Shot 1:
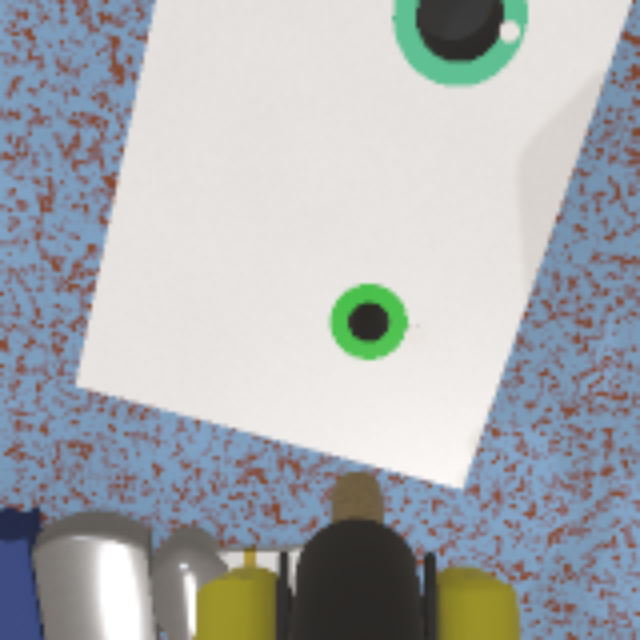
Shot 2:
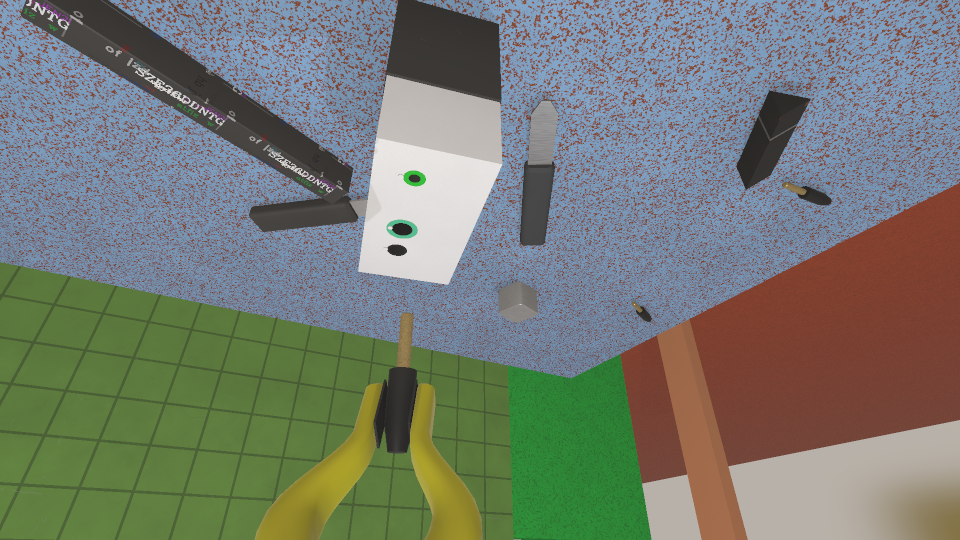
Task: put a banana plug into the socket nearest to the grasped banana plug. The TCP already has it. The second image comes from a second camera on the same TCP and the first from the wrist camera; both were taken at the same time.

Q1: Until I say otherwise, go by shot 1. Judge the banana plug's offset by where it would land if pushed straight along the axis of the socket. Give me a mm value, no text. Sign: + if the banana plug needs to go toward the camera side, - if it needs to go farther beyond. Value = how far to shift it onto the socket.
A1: -4
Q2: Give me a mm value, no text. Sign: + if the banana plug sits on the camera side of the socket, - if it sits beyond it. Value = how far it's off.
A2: 4
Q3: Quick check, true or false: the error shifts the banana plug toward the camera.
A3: True
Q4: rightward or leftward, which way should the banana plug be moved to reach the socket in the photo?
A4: rightward
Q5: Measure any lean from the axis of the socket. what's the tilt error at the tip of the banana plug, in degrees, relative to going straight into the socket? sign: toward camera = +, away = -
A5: -6°
